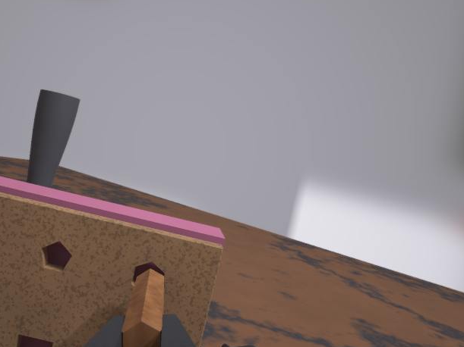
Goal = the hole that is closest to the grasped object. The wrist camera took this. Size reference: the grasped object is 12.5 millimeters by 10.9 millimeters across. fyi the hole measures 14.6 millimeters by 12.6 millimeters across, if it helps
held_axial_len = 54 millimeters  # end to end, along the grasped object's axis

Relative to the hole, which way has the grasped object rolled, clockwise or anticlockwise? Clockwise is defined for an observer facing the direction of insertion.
Anticlockwise

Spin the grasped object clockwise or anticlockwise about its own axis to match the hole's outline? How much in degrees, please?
Clockwise, 15 deg

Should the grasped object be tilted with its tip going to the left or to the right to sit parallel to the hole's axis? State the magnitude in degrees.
Right, 1 deg

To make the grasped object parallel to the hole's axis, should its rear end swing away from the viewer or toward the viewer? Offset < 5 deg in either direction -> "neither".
neither

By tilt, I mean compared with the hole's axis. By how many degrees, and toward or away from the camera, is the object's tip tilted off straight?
2 degrees, away from the camera.
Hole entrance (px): (148, 278)
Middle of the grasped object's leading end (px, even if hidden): (150, 283)
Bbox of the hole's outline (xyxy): [131, 262, 164, 295]
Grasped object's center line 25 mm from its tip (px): (147, 305)
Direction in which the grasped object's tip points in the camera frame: [-0.03, 0.05, 1.00]
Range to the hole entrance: 17.7 cm
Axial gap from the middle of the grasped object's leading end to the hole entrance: 5.8 mm
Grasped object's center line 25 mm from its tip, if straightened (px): (145, 308)
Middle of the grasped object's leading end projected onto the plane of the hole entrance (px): (151, 279)
